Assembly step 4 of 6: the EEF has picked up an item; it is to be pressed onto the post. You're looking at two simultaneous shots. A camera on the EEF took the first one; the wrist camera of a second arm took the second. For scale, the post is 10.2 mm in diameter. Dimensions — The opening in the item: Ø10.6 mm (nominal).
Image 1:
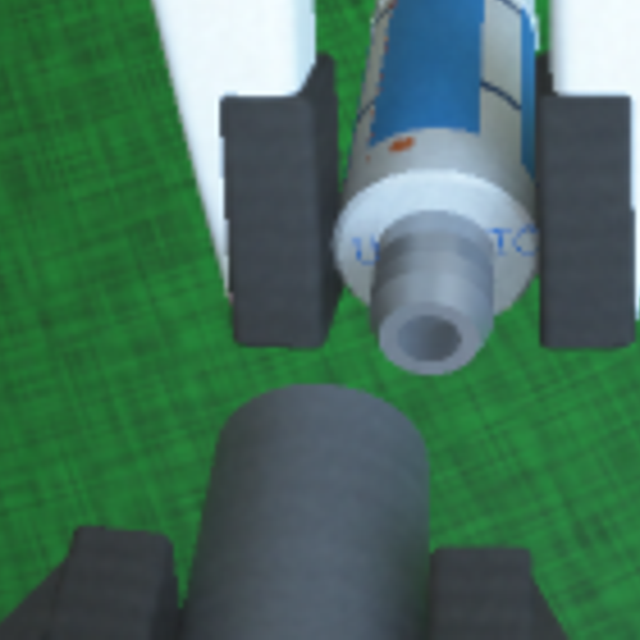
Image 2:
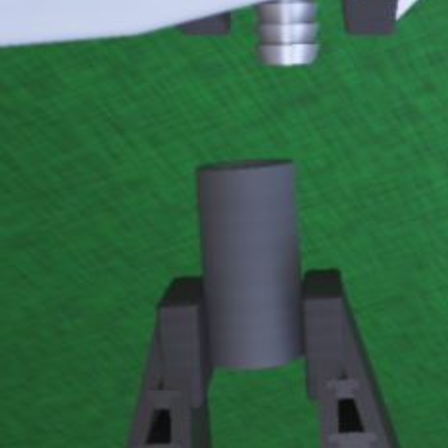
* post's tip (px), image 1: (428, 339)
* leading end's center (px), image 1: (322, 459)
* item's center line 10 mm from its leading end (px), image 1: (313, 545)
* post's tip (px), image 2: (286, 62)
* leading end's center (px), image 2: (244, 163)
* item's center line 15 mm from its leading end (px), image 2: (251, 261)
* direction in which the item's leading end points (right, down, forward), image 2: [-0.07, -1.00, -0.02]
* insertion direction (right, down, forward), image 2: [-0.01, -1.00, -0.10]
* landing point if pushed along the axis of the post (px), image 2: (241, 63)
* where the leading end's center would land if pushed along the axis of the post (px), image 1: (342, 337)
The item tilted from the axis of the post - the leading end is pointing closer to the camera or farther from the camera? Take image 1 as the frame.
farther
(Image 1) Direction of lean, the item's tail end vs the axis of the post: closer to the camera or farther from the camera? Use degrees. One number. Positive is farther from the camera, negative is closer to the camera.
-4.7
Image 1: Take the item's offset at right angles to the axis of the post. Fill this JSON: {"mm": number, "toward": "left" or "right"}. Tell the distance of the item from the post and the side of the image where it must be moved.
{"mm": 7, "toward": "right"}
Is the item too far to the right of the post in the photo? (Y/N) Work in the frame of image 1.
N
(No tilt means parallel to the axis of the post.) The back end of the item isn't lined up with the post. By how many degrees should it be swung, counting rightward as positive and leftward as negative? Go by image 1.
-2.4°
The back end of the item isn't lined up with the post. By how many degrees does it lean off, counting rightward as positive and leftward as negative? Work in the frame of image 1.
+2.4°
